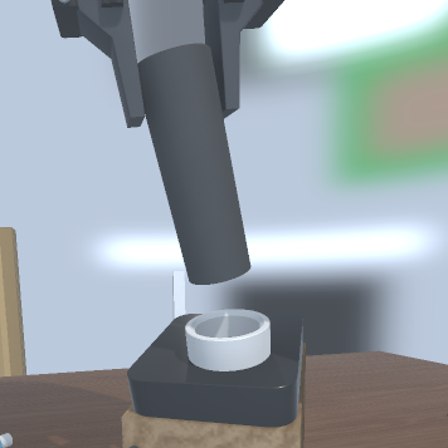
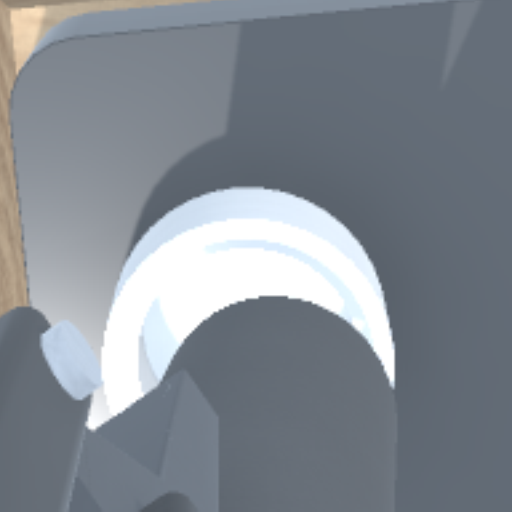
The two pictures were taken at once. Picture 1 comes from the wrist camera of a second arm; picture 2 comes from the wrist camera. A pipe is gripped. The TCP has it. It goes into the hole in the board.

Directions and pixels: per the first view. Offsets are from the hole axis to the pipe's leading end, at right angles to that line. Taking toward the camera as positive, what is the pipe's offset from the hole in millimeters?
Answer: -4.5 mm
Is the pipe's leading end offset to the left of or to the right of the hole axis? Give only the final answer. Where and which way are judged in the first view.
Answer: Left
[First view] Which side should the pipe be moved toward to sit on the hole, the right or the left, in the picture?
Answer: right
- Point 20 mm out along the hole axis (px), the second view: [246, 431]
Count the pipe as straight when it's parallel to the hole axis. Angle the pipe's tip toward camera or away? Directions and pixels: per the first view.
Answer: toward
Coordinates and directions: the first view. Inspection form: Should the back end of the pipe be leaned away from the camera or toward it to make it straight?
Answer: The back end should be leaned 3.1° away from the camera.
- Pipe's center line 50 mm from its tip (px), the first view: [192, 153]
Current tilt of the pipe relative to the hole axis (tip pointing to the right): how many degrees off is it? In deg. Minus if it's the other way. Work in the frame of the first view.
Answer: 7.8
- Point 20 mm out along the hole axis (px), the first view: [223, 281]
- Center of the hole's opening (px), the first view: [226, 323]
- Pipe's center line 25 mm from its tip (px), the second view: [257, 494]
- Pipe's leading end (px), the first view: [219, 272]
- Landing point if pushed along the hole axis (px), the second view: [275, 343]
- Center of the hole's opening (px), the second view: [248, 365]
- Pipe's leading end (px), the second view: [277, 417]
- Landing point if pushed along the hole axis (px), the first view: [223, 319]
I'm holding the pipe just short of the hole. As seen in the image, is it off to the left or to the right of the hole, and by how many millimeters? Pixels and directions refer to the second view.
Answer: To the right, 3.7 mm
